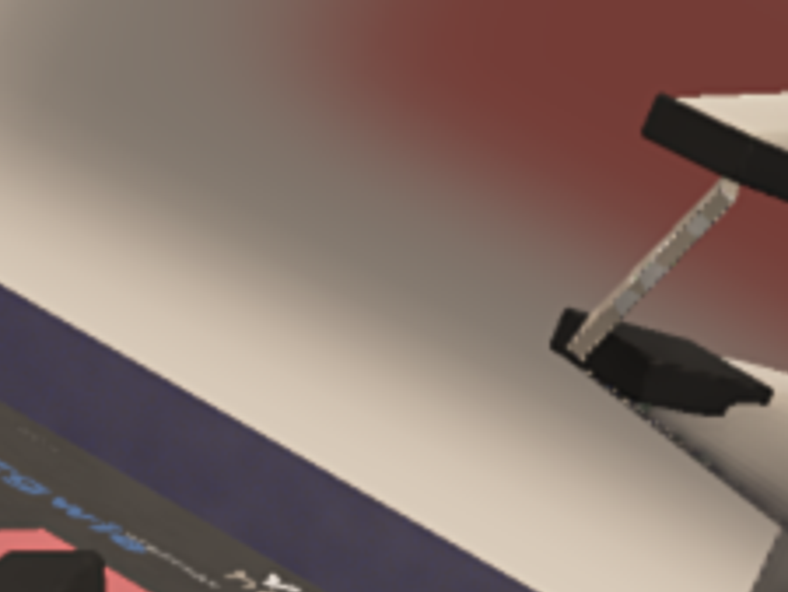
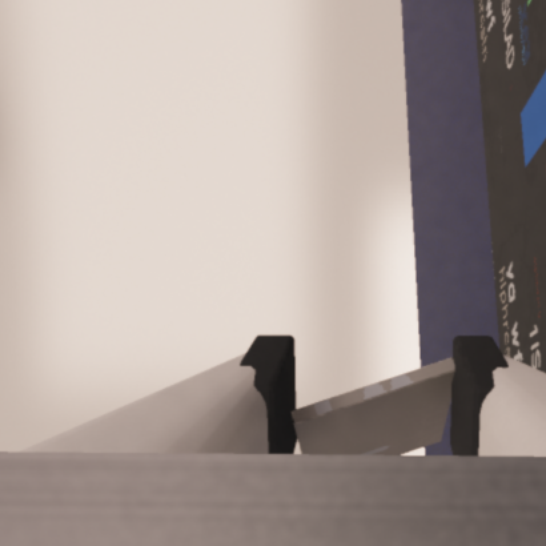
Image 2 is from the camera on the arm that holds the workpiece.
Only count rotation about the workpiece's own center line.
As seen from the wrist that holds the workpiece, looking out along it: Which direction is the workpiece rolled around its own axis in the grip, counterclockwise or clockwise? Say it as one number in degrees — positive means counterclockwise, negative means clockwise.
20.2

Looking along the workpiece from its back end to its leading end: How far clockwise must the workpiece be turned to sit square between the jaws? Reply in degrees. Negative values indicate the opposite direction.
20.2
